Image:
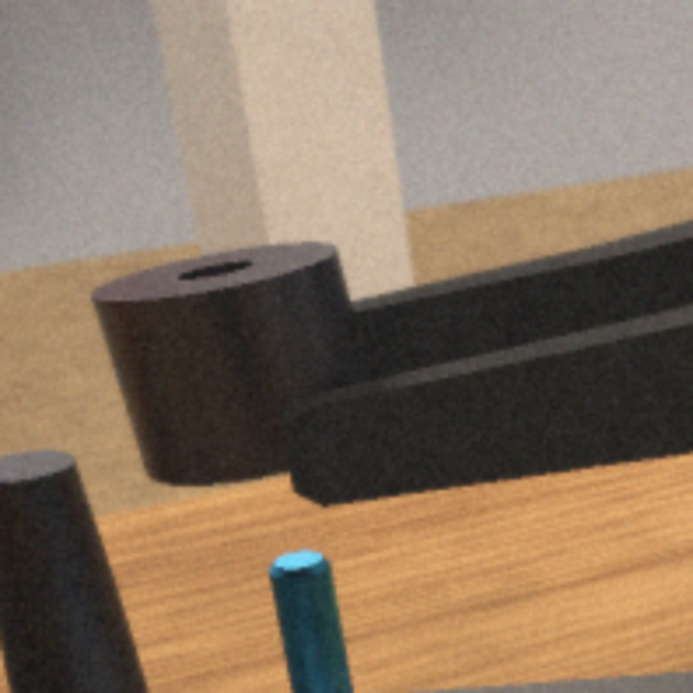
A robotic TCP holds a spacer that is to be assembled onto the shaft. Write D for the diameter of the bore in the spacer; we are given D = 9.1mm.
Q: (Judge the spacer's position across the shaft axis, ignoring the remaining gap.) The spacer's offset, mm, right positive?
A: -1.5 mm
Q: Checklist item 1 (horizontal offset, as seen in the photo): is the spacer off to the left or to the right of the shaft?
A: Left
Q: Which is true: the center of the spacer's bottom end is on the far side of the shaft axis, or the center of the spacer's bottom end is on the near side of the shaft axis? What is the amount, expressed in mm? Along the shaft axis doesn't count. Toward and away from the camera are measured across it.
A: near side, 3.3 mm
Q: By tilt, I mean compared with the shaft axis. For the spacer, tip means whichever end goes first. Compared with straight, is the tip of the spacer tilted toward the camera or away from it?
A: The tip is tilted 2.9° toward the camera.
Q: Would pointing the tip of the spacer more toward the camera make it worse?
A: Yes
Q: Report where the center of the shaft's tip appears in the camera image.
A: (298, 559)
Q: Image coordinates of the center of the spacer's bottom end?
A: (265, 449)
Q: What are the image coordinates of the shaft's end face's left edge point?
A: (274, 563)
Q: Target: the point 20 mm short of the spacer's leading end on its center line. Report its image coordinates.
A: (219, 285)
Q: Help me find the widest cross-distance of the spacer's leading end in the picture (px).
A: 240 px
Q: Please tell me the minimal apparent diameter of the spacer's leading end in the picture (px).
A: 54 px
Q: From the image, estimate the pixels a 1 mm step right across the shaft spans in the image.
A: 8.0
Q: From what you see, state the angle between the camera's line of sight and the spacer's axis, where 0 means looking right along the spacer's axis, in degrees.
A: 77.1 degrees
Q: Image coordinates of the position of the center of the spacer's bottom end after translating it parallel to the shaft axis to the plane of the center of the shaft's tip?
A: (288, 570)
